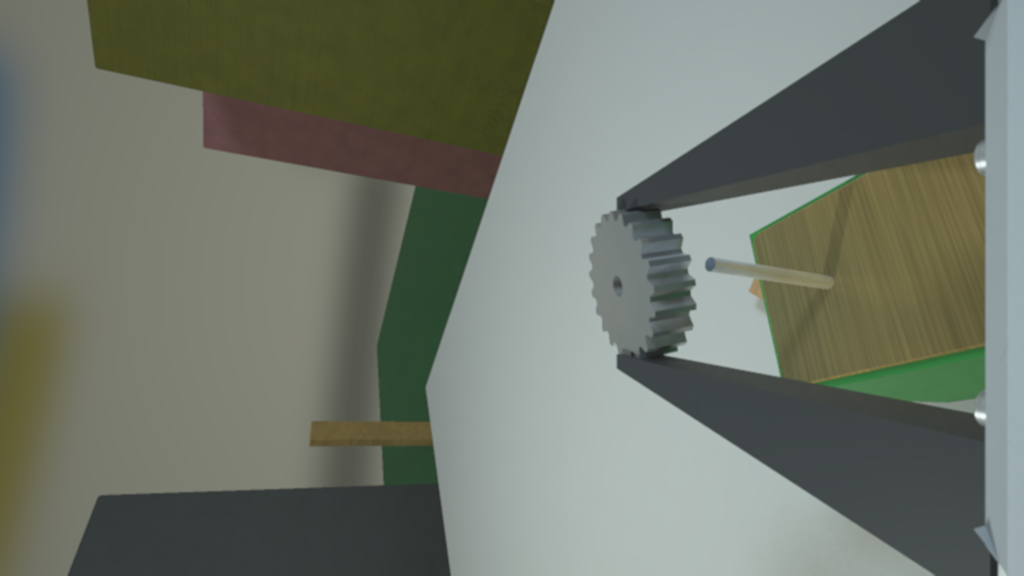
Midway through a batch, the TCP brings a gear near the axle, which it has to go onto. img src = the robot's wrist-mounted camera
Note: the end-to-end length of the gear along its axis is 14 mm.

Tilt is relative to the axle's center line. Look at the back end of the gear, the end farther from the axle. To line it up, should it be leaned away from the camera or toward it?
Toward it
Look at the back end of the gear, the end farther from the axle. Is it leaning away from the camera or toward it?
Away
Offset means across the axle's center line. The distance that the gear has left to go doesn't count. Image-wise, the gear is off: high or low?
Low
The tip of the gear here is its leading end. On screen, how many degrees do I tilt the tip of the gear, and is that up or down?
16°, down
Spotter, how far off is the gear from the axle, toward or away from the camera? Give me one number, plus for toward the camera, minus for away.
+3 mm
